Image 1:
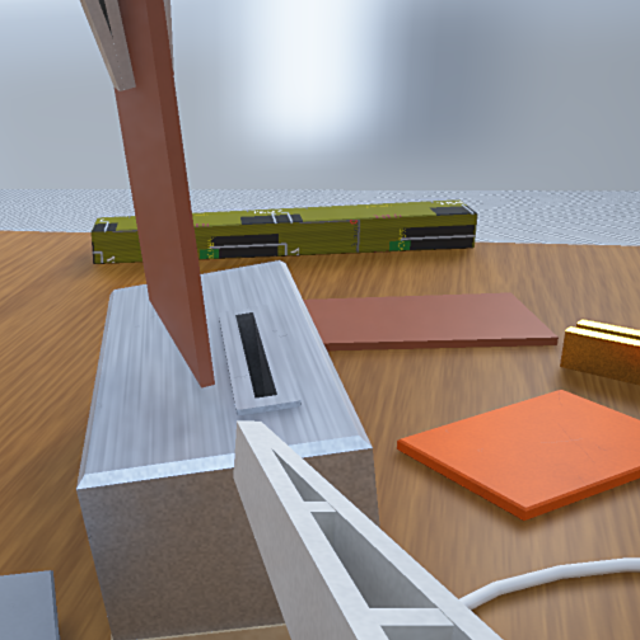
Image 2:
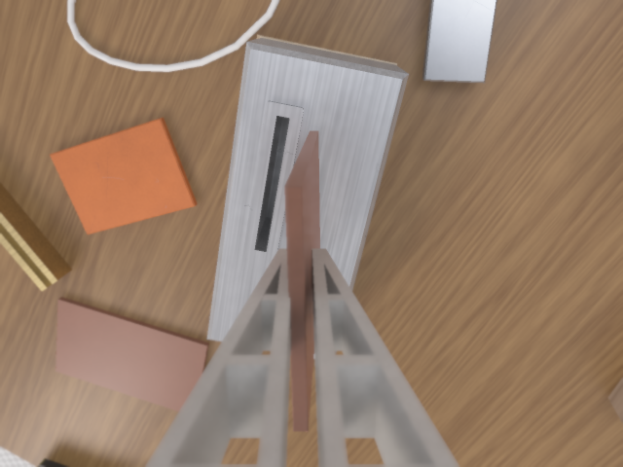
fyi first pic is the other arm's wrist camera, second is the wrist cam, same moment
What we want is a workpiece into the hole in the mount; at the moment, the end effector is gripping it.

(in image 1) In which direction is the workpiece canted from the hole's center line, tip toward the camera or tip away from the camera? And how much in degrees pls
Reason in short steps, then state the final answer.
If it were straight, the workpiece would be seen about 69° from end-on
It's seen about 64° from end-on
Its tail end leans 69 - 64 = 5° toward the camera, so its tip points away from the camera
So: Away, 5°
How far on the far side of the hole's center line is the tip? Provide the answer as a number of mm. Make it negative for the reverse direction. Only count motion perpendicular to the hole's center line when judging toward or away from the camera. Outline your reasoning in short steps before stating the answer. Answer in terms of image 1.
Image 1: tip at (178, 338), hole at (253, 350)
Image 2: tip at (315, 203), hole at (271, 187)
Let g be the gap along the axis, d the offset away from image 1's camera, and s the offset to the right in image 1
s ≈ -17.3 mm
In image 1 it looks 5.4 mm out along the axis: 0.93 g + 0.38 d + 0.02 s = 5.4
In image 2 it looks -0.2 mm out along the axis: 0.33 g + 0.93 d + 0.16 s = -0.2
Solving: g = 5.9 mm, d = 0.7 mm
So: 0.7
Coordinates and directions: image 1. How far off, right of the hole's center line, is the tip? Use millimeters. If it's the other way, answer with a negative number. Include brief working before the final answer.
Tip at (178, 338), hole at (253, 350)
Gap along the axis ≈ 6.0 mm
Pushed straight in, it lands at (182, 360)
Its miss has a component of 72.0 px left
Scale that way ≈ 4.17 px/mm
Offset = 72.0 / 4.17 = 17.3 mm
So: -17.3
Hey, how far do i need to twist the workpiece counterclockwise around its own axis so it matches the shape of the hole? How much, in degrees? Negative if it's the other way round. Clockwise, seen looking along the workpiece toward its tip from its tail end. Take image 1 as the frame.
-12
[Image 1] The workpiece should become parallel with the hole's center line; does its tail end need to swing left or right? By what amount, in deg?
Left, 2°
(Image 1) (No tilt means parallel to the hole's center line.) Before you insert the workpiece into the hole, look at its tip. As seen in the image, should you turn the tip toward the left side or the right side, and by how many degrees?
The right side, 2 degrees
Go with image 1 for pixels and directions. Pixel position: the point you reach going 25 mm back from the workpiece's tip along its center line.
(163, 241)
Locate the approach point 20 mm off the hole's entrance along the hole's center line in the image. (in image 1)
(242, 271)
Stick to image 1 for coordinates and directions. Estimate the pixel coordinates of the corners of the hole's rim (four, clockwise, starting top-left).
(235, 315), (253, 312), (277, 395), (254, 398)
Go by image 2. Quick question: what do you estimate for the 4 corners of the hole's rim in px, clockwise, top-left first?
(276, 115), (289, 118), (266, 252), (254, 249)
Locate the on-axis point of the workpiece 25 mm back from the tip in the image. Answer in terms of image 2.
(312, 222)
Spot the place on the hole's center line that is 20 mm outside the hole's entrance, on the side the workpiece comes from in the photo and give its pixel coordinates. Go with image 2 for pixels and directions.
(264, 206)
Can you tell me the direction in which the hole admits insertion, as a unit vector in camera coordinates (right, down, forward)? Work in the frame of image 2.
[0.05, -0.38, 0.92]
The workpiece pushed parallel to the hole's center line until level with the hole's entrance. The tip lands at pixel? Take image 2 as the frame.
(315, 197)
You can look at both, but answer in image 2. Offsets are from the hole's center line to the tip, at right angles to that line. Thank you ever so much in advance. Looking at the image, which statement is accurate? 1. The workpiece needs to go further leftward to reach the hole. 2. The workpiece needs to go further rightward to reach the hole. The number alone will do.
1
